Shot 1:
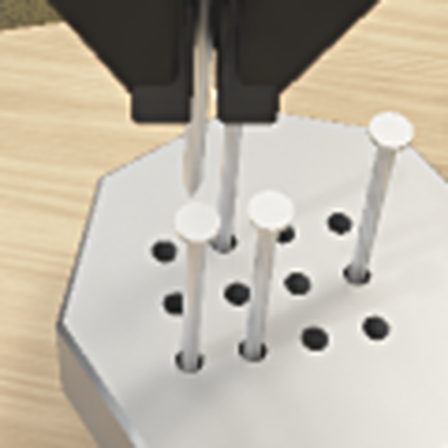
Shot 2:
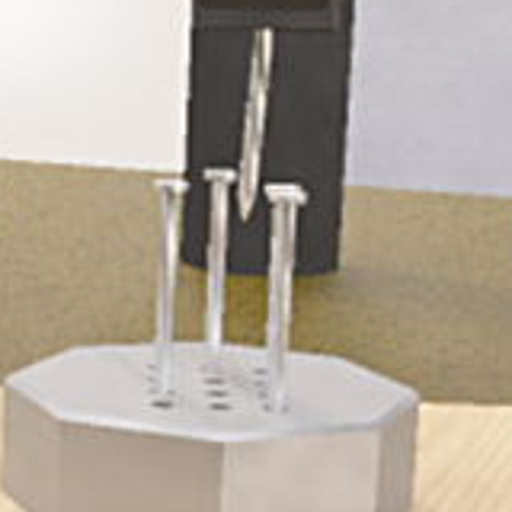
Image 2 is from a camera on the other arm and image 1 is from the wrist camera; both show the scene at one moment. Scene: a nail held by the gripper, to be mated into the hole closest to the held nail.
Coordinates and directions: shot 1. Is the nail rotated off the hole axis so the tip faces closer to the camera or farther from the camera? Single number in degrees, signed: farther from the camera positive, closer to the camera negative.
+3
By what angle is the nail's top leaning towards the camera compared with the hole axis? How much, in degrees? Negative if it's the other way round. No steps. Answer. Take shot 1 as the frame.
+3
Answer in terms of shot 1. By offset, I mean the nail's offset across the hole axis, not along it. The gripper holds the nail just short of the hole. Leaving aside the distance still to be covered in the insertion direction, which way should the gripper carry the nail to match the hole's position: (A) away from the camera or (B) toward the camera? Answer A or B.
A
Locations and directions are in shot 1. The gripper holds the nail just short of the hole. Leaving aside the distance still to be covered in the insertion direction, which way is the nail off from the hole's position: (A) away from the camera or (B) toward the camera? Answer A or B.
B
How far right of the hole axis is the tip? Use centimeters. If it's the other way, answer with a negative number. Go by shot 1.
+0.13
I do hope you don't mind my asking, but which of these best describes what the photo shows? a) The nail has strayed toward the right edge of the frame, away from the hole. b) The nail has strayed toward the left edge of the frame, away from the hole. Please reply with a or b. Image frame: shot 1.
a
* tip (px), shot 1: (191, 196)
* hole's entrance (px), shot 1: (176, 304)
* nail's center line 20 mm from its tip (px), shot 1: (198, 95)
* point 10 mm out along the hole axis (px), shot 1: (178, 264)
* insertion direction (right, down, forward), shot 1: [0.00, 0.67, 0.74]
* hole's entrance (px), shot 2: (219, 406)
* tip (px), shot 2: (244, 219)
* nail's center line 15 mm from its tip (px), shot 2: (255, 117)
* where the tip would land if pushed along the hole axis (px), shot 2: (234, 406)
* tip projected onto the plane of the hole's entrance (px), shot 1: (185, 318)
